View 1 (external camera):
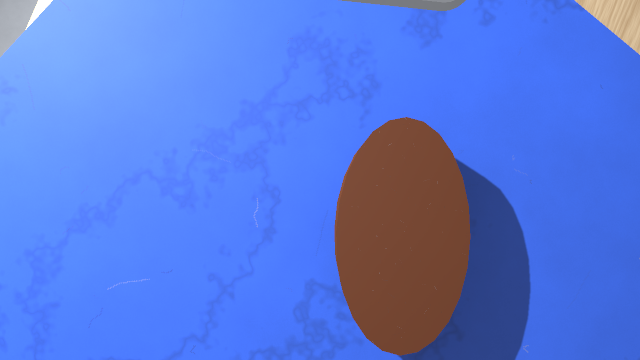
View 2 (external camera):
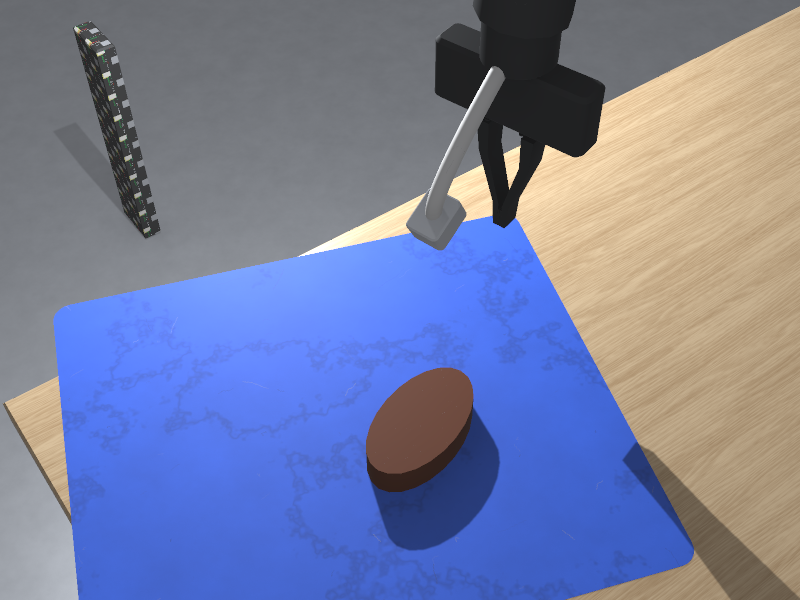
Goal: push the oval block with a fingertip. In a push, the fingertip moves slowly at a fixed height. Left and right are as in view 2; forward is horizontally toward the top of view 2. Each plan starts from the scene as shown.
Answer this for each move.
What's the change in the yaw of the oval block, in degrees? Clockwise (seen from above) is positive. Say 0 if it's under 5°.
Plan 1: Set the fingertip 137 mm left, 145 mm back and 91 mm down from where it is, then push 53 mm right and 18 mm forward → 17
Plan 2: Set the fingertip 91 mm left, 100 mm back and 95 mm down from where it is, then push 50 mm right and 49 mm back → 40
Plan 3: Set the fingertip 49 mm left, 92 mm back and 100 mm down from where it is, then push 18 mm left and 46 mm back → 0
